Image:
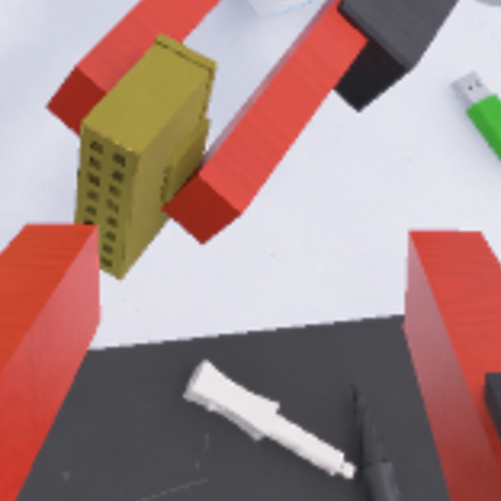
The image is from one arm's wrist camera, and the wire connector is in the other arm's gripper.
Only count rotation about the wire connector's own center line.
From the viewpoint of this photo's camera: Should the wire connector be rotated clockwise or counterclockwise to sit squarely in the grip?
Clockwise
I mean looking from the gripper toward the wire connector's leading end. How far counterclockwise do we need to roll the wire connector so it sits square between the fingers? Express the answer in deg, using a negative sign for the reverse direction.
22.0
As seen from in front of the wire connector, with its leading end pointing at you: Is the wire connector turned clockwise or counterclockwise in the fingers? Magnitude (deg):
22.0° counterclockwise
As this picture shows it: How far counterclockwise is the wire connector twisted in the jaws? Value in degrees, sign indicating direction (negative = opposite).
22.0
